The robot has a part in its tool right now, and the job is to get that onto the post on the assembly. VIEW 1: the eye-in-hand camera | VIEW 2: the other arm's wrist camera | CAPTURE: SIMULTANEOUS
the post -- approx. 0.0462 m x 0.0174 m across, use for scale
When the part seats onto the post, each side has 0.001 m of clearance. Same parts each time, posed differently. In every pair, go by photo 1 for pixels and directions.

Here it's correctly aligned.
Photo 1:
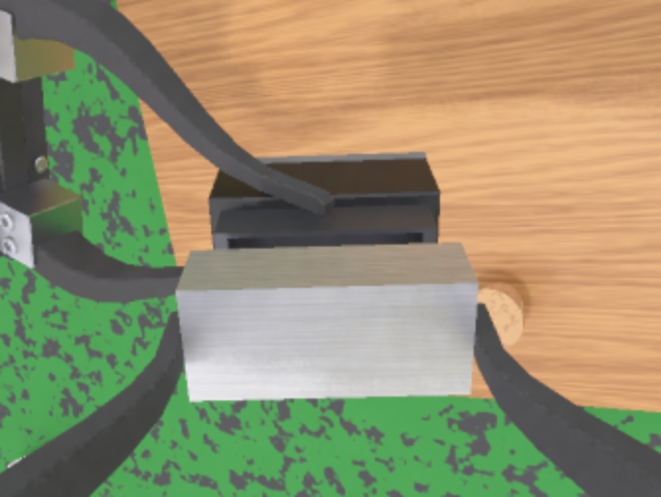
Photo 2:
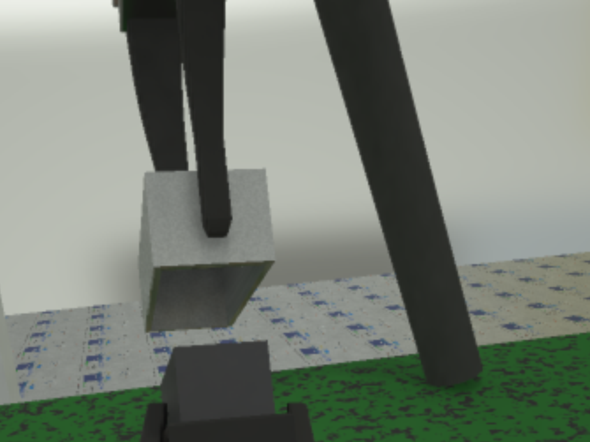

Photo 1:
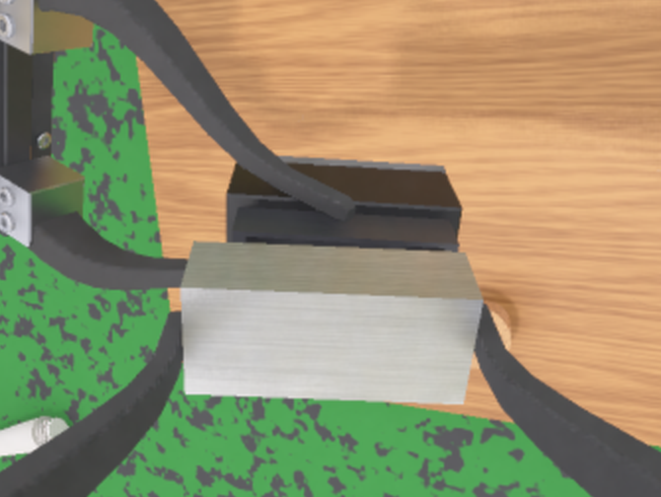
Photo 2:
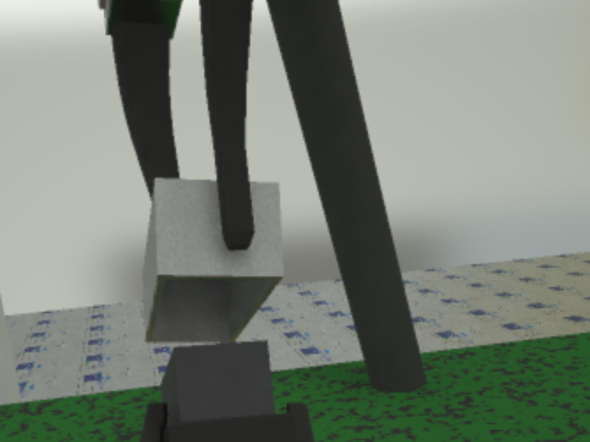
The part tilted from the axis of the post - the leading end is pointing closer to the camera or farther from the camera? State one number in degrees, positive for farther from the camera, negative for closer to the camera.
-4
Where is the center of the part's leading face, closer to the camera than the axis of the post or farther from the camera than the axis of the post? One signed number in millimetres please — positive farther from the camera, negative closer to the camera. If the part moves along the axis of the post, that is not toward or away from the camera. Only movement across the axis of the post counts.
-0.5
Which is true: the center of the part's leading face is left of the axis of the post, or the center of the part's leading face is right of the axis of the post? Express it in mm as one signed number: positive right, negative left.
-3.4
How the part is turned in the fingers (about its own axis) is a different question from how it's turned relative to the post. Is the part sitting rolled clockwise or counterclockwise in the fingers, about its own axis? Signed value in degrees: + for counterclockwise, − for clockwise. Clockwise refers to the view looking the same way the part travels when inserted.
-5

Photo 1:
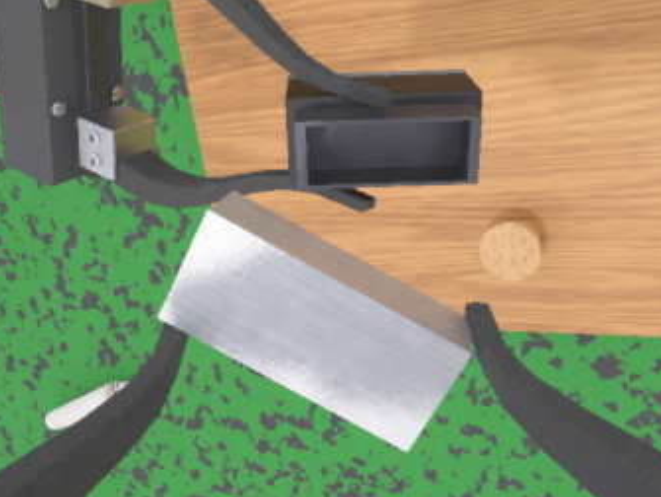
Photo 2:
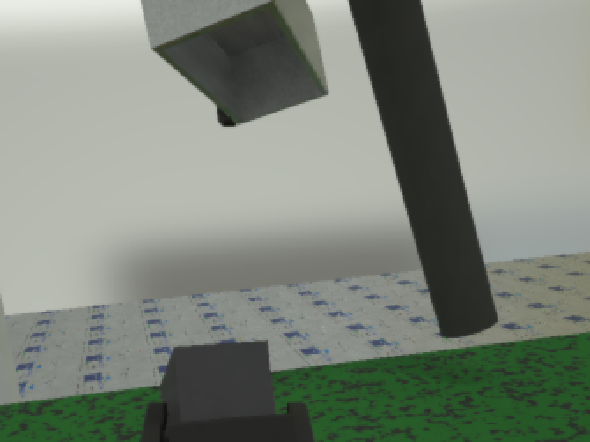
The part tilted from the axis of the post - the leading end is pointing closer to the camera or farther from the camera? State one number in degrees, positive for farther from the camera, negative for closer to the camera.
9
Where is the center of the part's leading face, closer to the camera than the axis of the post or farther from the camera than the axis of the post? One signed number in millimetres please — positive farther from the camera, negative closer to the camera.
10.9
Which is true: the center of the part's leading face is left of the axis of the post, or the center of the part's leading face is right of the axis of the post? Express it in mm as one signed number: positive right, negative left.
-18.2
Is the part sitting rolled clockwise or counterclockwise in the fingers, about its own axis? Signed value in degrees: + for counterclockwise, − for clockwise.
-29

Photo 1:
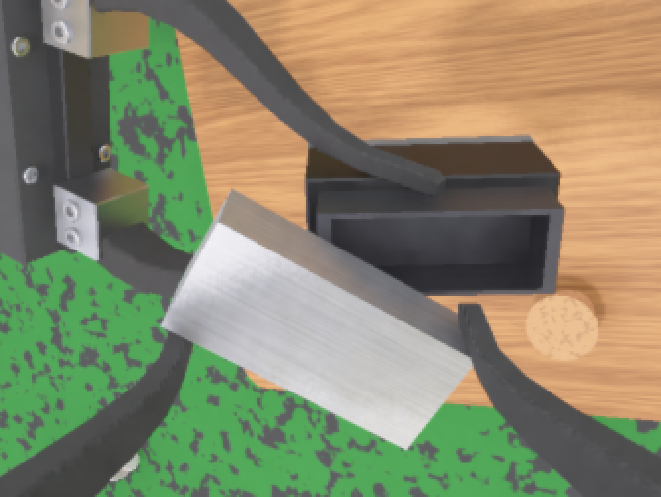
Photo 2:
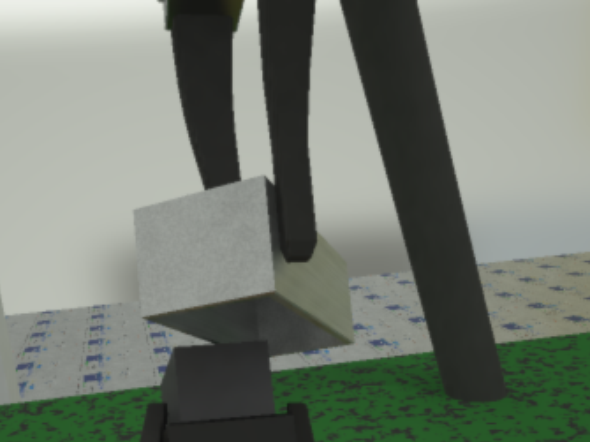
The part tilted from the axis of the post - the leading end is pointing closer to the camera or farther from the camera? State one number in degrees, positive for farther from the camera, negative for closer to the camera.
-1
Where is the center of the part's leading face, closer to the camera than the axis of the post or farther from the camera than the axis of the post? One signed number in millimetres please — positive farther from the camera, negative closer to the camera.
5.6
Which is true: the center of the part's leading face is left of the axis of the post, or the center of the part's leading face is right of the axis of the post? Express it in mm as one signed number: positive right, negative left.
-23.5
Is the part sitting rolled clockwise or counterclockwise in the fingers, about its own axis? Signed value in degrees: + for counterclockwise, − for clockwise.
-32

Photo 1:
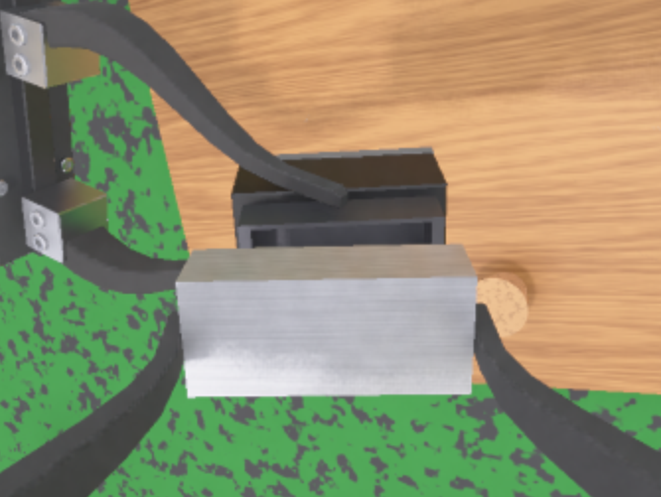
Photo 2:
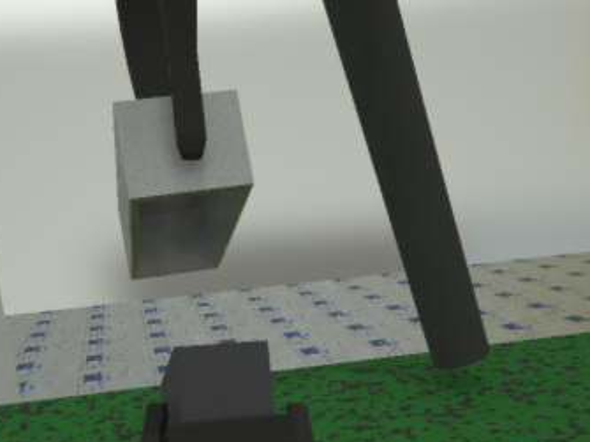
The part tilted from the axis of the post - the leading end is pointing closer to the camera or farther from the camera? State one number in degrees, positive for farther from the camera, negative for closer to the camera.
5
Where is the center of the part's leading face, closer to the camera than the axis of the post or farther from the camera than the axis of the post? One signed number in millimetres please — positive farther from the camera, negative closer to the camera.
-2.9
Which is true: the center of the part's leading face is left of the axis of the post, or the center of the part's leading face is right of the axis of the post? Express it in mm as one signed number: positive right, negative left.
-3.4
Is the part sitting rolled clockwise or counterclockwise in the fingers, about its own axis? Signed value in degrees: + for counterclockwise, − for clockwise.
0
